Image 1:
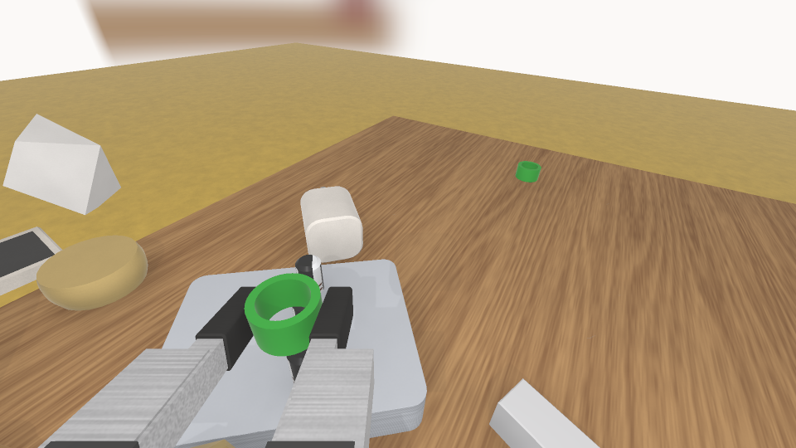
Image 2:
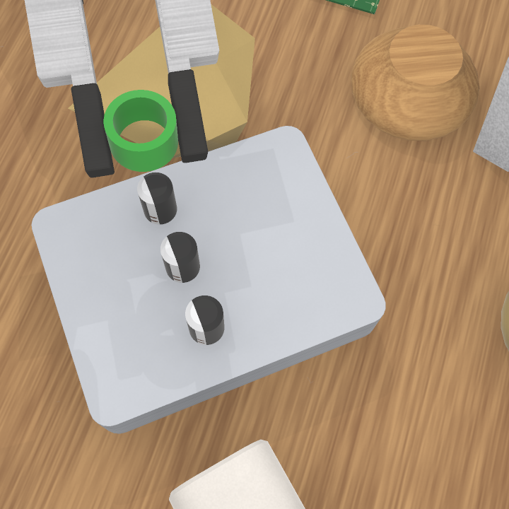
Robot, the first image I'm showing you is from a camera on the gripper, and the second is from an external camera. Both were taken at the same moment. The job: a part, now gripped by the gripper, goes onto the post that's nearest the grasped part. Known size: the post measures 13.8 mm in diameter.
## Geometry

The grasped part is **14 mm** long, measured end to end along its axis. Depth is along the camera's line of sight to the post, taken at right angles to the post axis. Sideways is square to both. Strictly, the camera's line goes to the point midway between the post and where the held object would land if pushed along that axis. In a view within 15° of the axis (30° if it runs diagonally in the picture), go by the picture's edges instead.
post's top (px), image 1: x=302, y=347
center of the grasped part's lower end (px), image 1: x=291, y=326
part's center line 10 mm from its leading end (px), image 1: x=285, y=307
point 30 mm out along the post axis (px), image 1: x=292, y=297
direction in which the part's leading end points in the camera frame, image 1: [0.00, 0.82, 0.58]
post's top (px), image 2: x=154, y=185
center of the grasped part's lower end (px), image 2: x=144, y=142
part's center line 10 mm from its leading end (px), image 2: x=141, y=127
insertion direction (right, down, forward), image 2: [-0.02, 0.36, 0.93]
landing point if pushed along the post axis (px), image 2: x=151, y=171
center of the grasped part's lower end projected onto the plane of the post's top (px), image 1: x=299, y=361

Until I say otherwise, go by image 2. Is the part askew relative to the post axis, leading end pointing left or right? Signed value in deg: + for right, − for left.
-2

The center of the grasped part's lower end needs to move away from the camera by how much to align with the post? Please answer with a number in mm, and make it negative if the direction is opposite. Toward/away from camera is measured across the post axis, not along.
-6

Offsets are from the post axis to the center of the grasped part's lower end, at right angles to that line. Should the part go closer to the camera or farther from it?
Closer
